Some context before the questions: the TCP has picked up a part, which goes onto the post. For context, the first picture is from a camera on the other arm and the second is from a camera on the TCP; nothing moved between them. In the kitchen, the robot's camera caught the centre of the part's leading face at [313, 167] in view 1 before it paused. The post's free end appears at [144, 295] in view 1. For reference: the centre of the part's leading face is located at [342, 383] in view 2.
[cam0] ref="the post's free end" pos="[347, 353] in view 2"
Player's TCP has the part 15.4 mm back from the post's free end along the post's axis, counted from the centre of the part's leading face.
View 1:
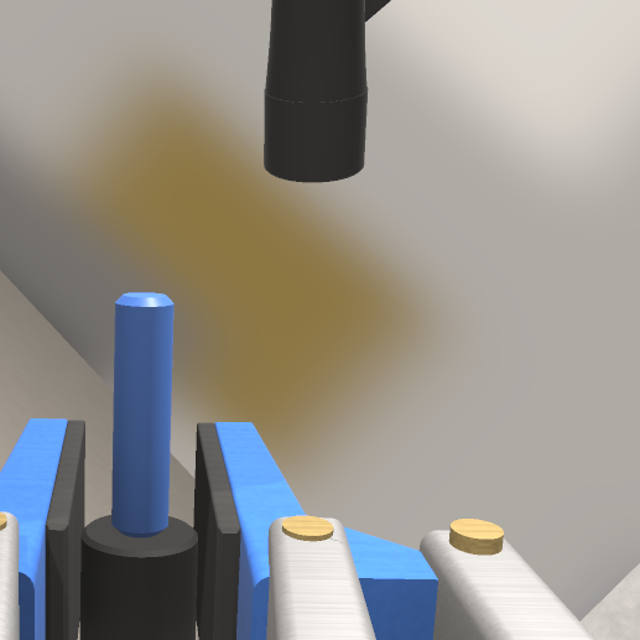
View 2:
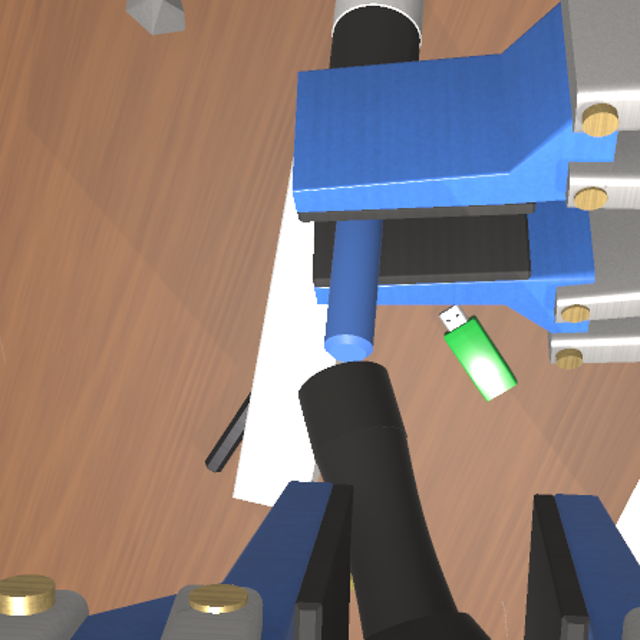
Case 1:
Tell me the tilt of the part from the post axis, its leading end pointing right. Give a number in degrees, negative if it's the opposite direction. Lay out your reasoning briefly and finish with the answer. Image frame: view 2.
Leading end at [342, 383]
30 mm back along its center line: [409, 619]
If it were straight, that would be at [320, 624]
The difference has a component of 88.5 px right
At about 9.14 px/mm, that's 88.5 / 9.14 = 9.7 mm
Its back end leans asin(9.7 / 30) = 19° that way, so its leading end points left
Answer: -19

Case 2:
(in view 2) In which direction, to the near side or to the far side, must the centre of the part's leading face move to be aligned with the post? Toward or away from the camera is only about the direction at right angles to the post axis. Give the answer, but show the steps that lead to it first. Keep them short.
View 2: leading end at [342, 383], post at [347, 353]
View 1: leading end at [313, 167], post at [144, 295]
Let g be the gap along the axis, d the offset away from view 2's camera, and s the offset to the right in view 2
s ≈ -0.3 mm
In view 2 it looks 3.6 mm out along the axis: 0.86 g + 0.5 d = 3.6
In view 1 it looks 19.0 mm across the axis (right is positive): -0.99 d - 0.14 s = 19.0
Solving: g = 15.3 mm, d = -19.1 mm
Answer: Far side

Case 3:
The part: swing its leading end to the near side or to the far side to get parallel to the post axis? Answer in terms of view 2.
Far side
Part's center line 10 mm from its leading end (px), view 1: [315, 79]
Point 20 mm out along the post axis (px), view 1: [148, 124]
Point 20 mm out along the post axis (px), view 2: [336, 482]
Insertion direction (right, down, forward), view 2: [0.05, -0.87, 0.48]
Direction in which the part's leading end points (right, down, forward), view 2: [-0.27, -0.87, 0.41]
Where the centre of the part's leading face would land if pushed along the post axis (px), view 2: [352, 277]
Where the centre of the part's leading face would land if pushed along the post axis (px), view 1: [307, 300]

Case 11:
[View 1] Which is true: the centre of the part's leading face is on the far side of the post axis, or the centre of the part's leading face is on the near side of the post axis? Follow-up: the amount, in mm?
0.7 mm to the near side

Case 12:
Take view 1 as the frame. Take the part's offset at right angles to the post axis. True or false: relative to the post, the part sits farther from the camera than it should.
False

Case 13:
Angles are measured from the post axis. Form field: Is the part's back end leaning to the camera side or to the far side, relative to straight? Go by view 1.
The back end leans 19° to the camera side.

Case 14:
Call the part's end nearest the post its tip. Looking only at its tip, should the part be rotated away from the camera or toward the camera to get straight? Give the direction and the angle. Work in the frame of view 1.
Toward the camera, 19°
